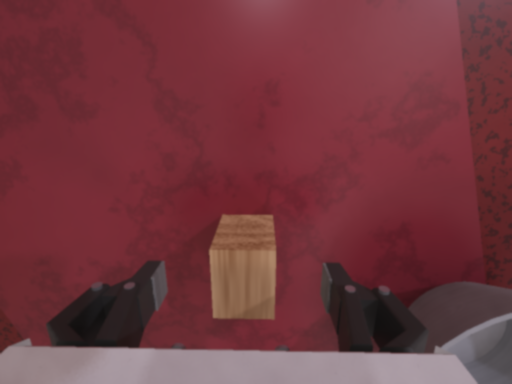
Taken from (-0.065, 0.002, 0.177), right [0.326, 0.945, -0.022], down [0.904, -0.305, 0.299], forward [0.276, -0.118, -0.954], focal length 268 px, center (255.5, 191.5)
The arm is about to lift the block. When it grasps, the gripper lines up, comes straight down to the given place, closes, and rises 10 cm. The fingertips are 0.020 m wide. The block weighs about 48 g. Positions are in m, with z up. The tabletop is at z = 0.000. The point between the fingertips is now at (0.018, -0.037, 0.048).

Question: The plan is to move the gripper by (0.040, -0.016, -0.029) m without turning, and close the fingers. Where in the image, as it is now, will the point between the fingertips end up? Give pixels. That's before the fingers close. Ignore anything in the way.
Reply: (244, 304)

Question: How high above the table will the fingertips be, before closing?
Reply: 0.019 m

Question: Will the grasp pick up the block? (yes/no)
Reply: no

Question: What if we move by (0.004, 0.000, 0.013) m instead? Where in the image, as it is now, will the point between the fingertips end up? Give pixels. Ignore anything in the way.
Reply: (244, 298)

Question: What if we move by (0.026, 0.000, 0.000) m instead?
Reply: (258, 313)
